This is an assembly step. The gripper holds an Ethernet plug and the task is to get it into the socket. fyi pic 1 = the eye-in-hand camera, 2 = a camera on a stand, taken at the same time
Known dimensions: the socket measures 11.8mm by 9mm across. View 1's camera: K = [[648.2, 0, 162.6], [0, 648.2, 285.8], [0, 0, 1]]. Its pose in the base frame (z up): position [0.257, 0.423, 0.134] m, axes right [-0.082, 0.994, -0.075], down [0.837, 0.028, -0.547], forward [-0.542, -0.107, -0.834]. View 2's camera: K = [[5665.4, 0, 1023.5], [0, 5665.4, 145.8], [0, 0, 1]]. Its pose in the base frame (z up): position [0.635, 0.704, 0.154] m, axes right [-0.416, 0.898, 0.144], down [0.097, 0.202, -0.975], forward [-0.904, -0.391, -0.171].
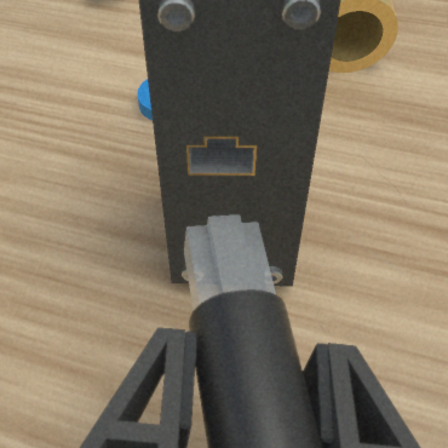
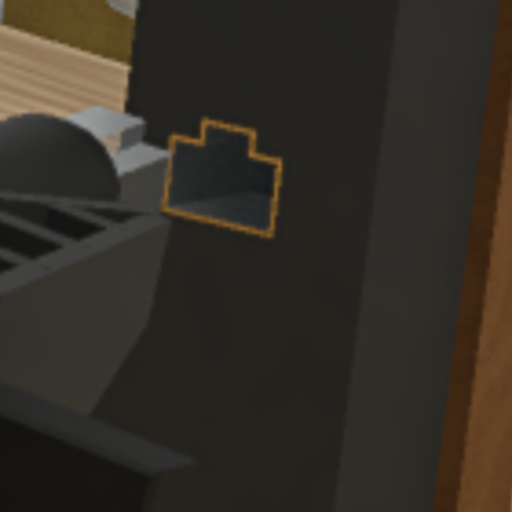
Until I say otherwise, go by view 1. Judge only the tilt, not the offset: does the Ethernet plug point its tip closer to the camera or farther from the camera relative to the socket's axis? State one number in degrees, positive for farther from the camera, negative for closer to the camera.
-1
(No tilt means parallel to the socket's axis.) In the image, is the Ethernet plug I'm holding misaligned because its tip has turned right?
No
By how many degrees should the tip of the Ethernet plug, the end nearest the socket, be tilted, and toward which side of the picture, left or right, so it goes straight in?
11° to the right
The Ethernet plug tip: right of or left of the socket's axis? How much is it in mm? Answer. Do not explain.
right, 0.3 mm
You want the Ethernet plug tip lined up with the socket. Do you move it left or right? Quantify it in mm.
left, 0.3 mm
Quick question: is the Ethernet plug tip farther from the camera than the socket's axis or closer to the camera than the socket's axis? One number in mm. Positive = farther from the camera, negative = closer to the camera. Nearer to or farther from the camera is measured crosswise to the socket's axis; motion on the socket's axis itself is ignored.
-4.0
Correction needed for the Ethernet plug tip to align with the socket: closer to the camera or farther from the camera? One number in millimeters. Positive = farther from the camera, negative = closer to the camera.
+4.0
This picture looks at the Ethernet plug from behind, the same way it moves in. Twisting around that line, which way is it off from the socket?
Clockwise.
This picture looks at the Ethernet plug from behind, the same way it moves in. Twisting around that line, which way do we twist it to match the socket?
Counterclockwise.
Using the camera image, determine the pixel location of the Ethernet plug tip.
(219, 236)
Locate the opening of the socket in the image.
(221, 160)
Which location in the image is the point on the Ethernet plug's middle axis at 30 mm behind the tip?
(254, 407)
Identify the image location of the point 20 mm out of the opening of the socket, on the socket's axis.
(217, 246)
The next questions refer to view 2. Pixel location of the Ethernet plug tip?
(110, 168)
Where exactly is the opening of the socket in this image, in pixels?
(221, 185)
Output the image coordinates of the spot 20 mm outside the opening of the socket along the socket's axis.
(106, 207)
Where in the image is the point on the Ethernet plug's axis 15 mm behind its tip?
(46, 193)
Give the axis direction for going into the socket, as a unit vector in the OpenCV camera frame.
[0.42, -0.10, 0.90]
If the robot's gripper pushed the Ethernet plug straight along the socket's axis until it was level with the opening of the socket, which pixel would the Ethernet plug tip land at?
(230, 146)
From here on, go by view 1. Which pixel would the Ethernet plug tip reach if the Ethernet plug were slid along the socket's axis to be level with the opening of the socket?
(223, 145)
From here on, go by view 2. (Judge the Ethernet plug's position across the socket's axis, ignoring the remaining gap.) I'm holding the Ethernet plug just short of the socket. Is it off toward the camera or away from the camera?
It's off toward the camera.
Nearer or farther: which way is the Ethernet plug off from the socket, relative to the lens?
Nearer
